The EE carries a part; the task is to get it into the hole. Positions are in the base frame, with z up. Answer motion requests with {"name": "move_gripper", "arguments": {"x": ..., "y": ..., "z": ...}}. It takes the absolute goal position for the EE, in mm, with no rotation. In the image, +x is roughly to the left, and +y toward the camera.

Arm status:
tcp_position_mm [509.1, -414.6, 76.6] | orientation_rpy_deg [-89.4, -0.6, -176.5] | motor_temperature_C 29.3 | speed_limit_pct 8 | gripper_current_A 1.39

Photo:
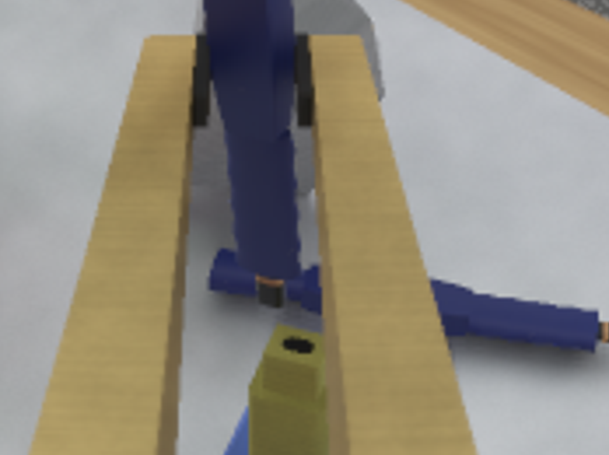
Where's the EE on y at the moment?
-414.6 mm
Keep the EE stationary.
{"name": "move_gripper", "arguments": {"x": 509.1, "y": -414.6, "z": 76.6}}
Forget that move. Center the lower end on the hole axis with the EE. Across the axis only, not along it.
{"name": "move_gripper", "arguments": {"x": 504.9, "y": -408.9, "z": 76.6}}
